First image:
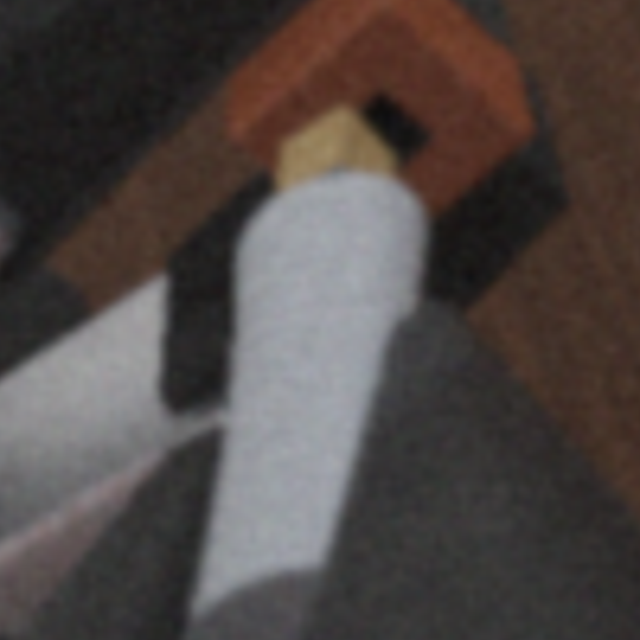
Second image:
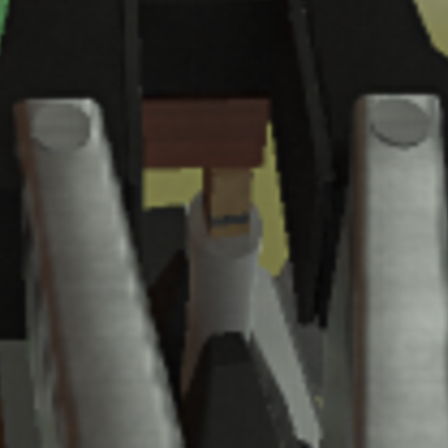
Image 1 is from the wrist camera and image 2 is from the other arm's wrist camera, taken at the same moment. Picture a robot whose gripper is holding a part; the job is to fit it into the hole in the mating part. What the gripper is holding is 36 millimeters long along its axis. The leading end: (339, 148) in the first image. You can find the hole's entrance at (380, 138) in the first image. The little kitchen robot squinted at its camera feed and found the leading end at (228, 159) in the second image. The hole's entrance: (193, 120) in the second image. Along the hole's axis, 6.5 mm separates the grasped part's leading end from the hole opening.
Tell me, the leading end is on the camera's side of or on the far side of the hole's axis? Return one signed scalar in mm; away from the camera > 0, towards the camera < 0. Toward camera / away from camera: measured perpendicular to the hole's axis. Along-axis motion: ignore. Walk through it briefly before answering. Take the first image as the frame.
The first image: leading end at (339, 148), hole at (380, 138)
The second image: leading end at (228, 159), hole at (193, 120)
Let g be the gap along the axis, d the offset away from the first image's camera, and s the offset to the right in the first image
s ≈ -2.5 mm
In the first image it looks 0.4 mm out along the axis: 0.5 g + 0.87 d + 0.02 s = 0.4
In the second image it looks 4.0 mm across the axis (right is positive): -0.66 d - 0.75 s = 4.0
Solving: g = 6.5 mm, d = -3.2 mm
So: -3.2
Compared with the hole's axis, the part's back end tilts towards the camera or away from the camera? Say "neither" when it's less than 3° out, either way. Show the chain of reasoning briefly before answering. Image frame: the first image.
If it were straight, the part would be seen about 30° from end-on
It's seen about 34° from end-on
Its back end leans 34 - 30 = 4° away from the camera, so its leading end points towards the camera
So: away
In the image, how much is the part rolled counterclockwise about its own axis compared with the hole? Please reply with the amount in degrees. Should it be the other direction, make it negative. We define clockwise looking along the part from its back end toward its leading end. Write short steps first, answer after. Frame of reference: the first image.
Across its leading end, its midline runs from (308, 167) to (370, 129)
Matched to the hole, that would run from (311, 170) to (367, 126)
So it's rolled about 7° clockwise
So: -7
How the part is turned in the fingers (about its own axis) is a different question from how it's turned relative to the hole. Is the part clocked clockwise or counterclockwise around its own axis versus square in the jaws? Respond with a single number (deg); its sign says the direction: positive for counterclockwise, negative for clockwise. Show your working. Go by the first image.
Across its leading end, its midline runs from (308, 167) to (370, 129)
Square in the fingers, that would run from (308, 167) to (370, 129)
So it's rolled about 0°
So: 0
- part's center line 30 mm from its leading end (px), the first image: (309, 542)
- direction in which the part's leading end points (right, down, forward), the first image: [0.00, -0.66, 0.75]
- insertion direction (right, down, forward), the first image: [-0.06, -0.61, 0.79]
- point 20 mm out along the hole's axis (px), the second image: (186, 245)
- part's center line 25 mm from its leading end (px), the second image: (219, 323)
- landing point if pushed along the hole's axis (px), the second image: (231, 117)
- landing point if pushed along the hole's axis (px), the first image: (336, 93)
